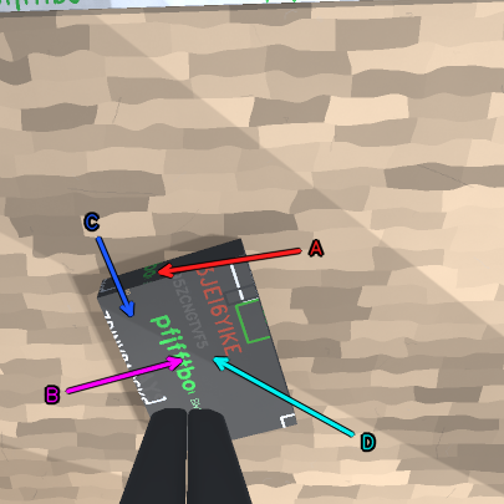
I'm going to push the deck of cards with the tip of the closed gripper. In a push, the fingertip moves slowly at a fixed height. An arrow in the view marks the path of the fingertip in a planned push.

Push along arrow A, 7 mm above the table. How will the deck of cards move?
It slides, and turns counterclockwise by about 35° (seen from above).
